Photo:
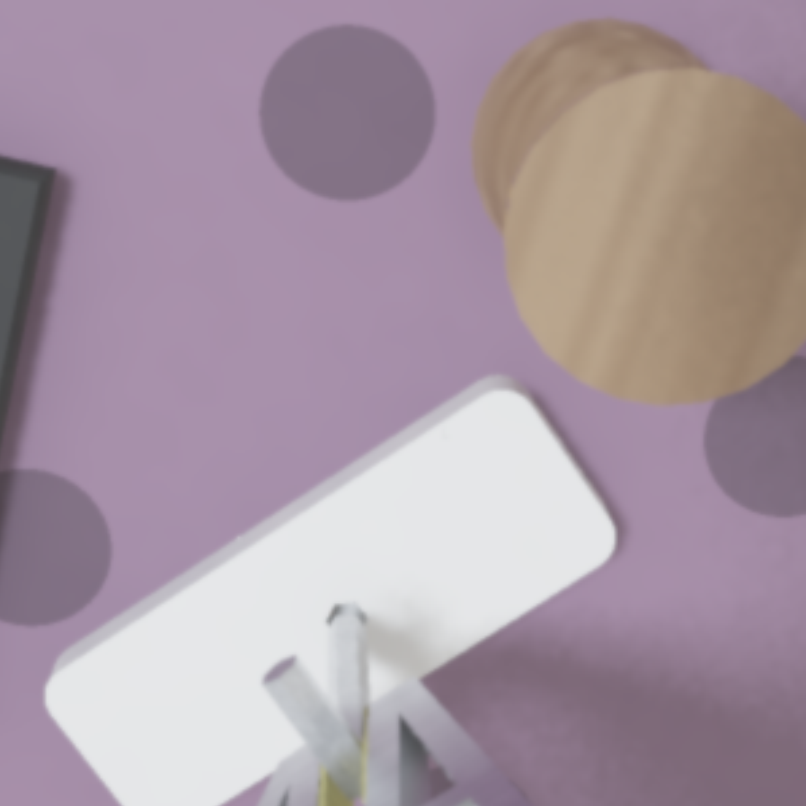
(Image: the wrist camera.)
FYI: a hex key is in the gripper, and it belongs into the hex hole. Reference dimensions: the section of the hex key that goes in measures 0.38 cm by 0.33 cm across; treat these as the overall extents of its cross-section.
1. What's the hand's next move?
It's lined up and straight, so guide it straight in.
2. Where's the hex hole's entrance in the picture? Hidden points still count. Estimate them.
[347, 620]
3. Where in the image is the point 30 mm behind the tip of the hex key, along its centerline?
[352, 767]
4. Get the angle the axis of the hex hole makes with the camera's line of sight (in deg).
22 degrees
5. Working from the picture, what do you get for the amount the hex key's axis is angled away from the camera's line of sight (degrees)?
22 degrees
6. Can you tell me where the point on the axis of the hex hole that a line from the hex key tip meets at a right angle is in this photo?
[346, 630]
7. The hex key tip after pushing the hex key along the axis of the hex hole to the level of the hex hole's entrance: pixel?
[346, 620]
